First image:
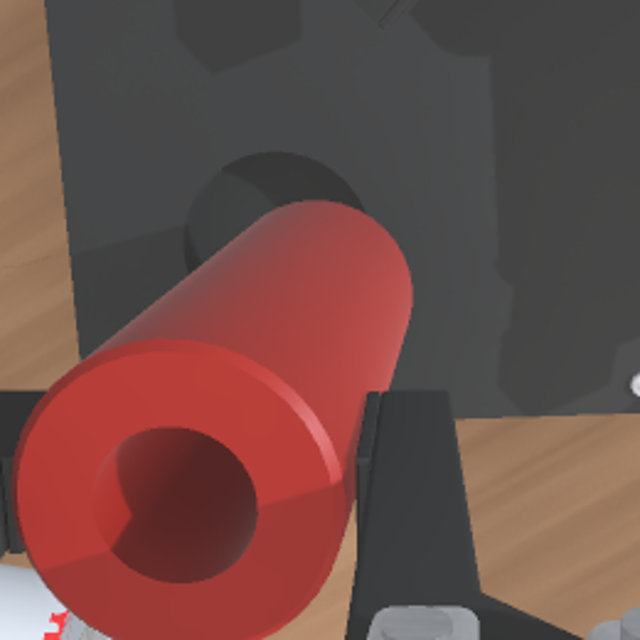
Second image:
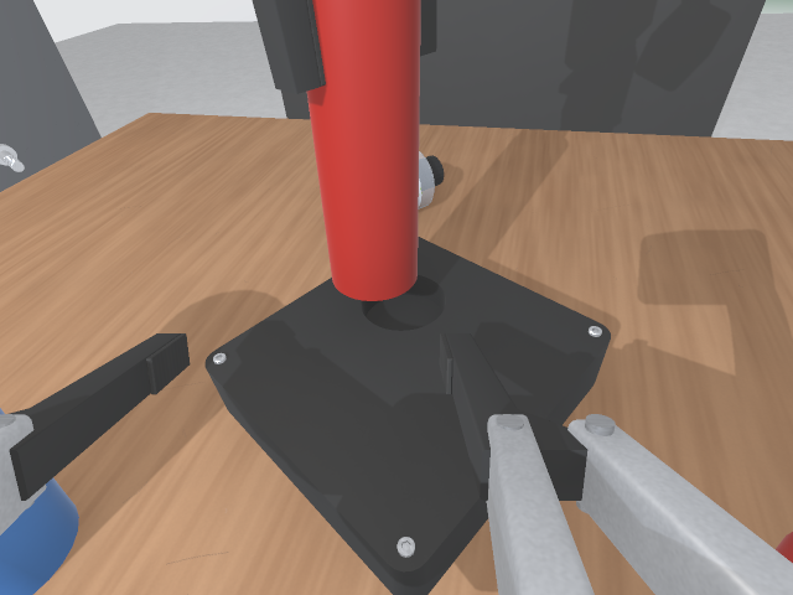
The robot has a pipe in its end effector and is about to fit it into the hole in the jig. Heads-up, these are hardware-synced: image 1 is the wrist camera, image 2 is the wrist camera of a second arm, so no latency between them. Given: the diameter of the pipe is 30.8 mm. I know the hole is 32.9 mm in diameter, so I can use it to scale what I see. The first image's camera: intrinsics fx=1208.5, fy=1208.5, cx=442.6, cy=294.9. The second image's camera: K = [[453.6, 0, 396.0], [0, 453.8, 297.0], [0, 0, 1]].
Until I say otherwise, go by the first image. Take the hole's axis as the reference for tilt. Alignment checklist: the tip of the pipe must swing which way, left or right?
left

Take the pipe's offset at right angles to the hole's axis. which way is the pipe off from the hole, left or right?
right

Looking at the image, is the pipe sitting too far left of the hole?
No

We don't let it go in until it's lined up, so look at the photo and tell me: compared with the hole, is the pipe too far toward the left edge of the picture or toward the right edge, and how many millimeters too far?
Toward the right edge, 8.2 mm

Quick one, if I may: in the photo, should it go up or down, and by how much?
Up, 5.2 mm

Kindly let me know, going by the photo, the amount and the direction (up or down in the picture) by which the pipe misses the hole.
Down, 5.2 mm

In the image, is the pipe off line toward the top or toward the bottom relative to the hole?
Toward the bottom
